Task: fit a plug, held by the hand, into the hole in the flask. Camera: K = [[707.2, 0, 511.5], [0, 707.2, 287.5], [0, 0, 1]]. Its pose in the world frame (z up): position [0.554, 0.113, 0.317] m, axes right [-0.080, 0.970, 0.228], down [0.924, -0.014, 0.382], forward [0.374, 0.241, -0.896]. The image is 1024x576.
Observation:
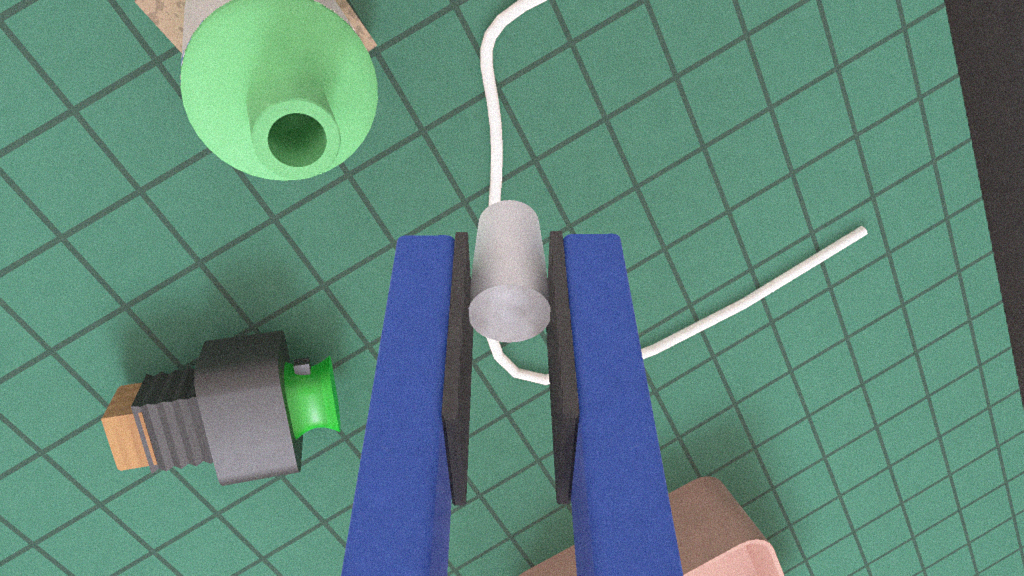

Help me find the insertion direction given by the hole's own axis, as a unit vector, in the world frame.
[-0.18, -0.14, -0.97]
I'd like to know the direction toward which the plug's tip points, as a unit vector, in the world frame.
[-0.37, 0.17, -0.91]
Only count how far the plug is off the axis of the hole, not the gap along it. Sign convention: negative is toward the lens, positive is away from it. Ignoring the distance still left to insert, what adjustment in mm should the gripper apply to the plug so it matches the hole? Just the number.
-11.0
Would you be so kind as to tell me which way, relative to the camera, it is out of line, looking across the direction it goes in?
Away from the camera
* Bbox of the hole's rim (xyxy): [267, 113, 326, 167]
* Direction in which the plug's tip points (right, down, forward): [-0.01, -0.69, 0.72]
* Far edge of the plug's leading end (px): [517, 246]
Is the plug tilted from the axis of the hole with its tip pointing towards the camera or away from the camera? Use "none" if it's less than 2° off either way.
Towards
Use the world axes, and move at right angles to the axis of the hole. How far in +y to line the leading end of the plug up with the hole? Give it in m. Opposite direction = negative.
-0.0308
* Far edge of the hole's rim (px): [311, 164]
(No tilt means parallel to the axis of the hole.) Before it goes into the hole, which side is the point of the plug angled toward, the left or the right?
It's angled toward the right.
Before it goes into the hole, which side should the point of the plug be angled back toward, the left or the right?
It should be angled back toward the left.
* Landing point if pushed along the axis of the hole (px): [437, 125]
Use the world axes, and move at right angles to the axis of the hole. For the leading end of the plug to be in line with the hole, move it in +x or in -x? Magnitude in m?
0.0038 m +x
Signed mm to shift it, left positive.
29.3 mm
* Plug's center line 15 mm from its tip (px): [509, 282]
